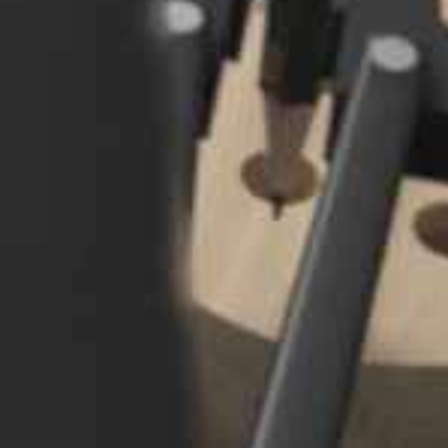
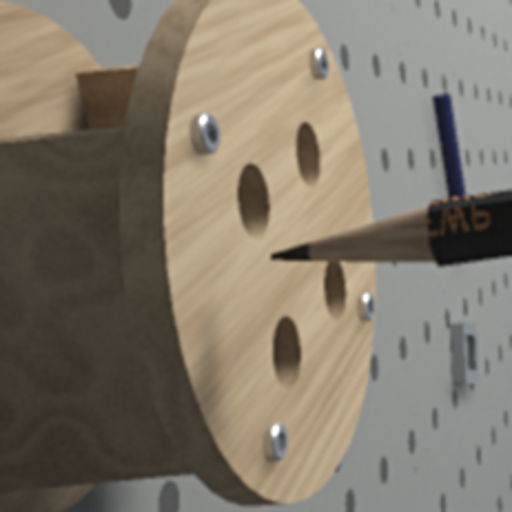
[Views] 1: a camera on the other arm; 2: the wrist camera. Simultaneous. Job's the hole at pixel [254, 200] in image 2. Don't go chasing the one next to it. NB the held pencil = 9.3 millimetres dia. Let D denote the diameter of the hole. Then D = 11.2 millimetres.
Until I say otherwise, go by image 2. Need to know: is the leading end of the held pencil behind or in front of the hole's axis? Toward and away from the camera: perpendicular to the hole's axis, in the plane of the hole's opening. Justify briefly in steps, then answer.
Image 2: leading end at [271, 257], hole at [254, 200]
Image 1: leading end at [276, 218], hole at [279, 177]
Let g be the gap along the axis, d the offset away from image 2's camera, and s the offset downward in image 2
s ≈ 8.1 mm
In image 2 it looks 1.4 mm out along the axis: 0.92 g + 0.38 d - 0.01 s = 1.4
In image 1 it looks 0.3 mm across the axis (right is positive): 0.49 d + 0.87 s = 0.3
Solving: g = 7.3 mm, d = -13.8 mm
Final answer: in front
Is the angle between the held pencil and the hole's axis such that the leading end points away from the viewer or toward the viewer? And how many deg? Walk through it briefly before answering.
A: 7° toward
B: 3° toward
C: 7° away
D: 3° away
Leading end at [271, 257]
30 mm back along its center line: [495, 225]
If it were straight, that would be at [495, 237]
The difference has a component of 2.1 px away from the viewer
At about 1.47 px/mm, that's 2.1 / 1.47 = 1.4 mm
Its tail end leans asin(1.4 / 30) = 3° that way, so its leading end points toward the viewer
Final answer: B
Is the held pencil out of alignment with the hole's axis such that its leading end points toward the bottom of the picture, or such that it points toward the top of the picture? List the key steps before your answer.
Leading end at [271, 257]
30 mm back along its center line: [495, 225]
If it were straight, that would be at [495, 237]
The difference has a component of 11.6 px toward the top of the picture
At about 7.42 px/mm, that's 11.6 / 7.42 = 1.6 mm
Its tail end leans asin(1.6 / 30) = 3° that way, so its leading end points toward the bottom of the picture
Final answer: down
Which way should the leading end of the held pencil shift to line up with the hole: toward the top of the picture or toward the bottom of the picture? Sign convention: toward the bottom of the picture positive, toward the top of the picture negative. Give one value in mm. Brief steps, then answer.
Leading end at [271, 257], hole at [254, 200]
Gap along the axis ≈ 7.3 mm
Pushed straight in, it lands at [216, 262]
Its miss has a component of 57.5 px toward the bottom of the picture
Scale that way ≈ 7.14 px/mm
Offset = 57.5 / 7.14 = 8.1 mm
Final answer: -8.1
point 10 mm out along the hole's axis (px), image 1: [288, 123]
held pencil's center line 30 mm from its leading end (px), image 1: [299, 33]
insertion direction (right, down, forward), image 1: [-0.01, 0.77, 0.64]
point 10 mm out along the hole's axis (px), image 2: [322, 194]
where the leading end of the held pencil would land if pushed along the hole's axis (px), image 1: [270, 257]
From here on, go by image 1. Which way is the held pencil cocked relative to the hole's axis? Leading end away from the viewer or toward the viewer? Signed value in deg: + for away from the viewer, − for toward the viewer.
-4
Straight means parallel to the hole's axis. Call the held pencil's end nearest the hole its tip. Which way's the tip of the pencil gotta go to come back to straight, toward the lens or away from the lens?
Away
